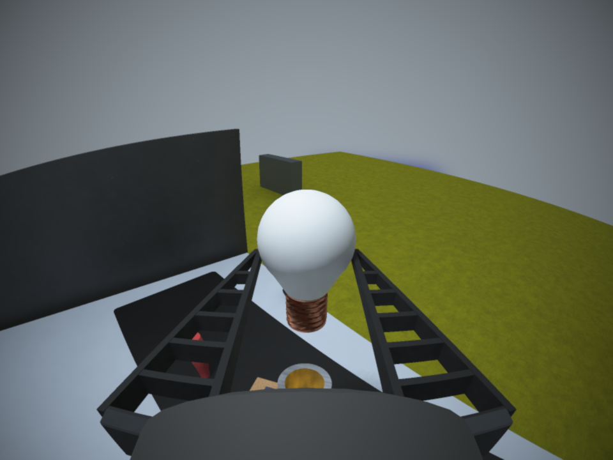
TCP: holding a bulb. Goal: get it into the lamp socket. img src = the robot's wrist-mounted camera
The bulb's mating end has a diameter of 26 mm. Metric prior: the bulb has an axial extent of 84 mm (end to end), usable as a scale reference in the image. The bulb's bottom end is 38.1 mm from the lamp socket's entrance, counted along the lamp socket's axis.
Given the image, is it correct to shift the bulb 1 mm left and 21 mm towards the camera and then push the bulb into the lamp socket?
Yes. It's already straight, so go ahead.
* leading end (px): [306, 320]
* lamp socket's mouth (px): [304, 382]
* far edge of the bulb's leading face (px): [306, 308]
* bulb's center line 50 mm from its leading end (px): [306, 251]
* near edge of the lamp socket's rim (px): [304, 398]
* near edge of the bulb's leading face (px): [306, 332]
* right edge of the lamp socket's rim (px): [324, 382]
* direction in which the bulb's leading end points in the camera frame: [0.00, 0.91, 0.41]
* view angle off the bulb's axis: 49 deg
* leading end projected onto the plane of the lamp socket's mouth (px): [306, 359]
